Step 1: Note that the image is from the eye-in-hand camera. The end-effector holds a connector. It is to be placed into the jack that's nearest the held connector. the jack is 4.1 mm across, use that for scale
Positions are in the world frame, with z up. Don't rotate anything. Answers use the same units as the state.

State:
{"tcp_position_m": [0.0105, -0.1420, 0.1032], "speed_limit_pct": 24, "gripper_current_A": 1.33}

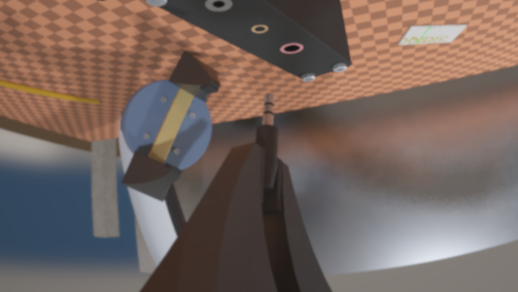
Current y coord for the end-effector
-0.1420
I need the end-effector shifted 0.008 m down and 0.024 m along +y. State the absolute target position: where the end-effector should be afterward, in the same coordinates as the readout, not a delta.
[0.0105, -0.1180, 0.0952]
